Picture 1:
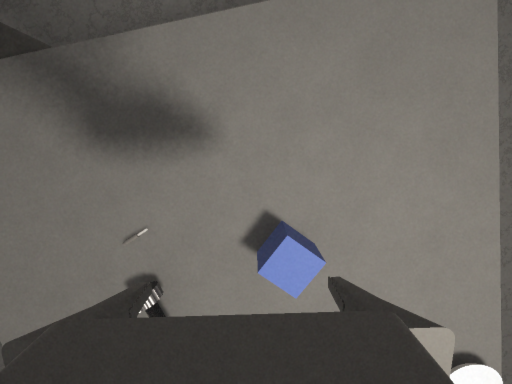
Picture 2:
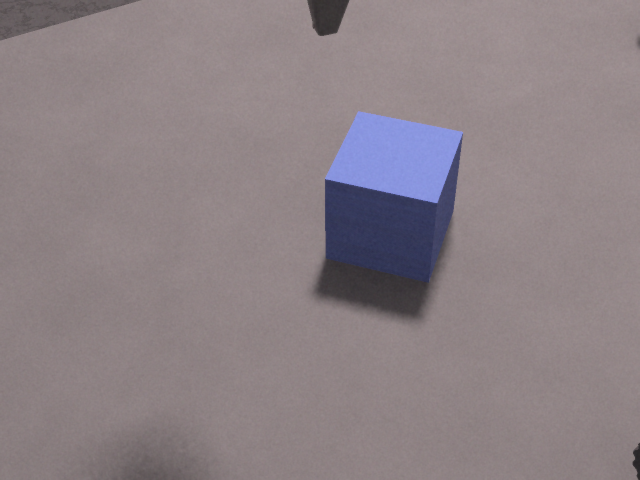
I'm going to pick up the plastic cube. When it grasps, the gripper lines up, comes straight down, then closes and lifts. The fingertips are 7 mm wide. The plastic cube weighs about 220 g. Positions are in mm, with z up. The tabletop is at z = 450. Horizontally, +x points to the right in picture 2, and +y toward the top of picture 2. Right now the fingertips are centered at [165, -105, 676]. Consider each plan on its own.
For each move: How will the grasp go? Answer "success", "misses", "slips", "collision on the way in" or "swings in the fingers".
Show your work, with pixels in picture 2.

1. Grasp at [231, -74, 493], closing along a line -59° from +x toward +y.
Open fingertips: [365, 185] and [473, 298]
Their height above the table: 43 mm
Way in: a finger hits the plastic cube at [360, 162].
Answer: collision on the way in

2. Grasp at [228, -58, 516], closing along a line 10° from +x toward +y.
Open fingertips: [319, 197] and [502, 174]
Their height above the table: 66 mm
Way in: clear.
Between the pads: nothing. They close 4 mm short of it.
Answer: misses

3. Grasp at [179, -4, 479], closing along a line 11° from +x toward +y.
Open fingertips: [236, 183] and [400, 161]
Their height above the table: 29 mm
Way in: a finger hits the plastic cube at [412, 92].
Answer: collision on the way in
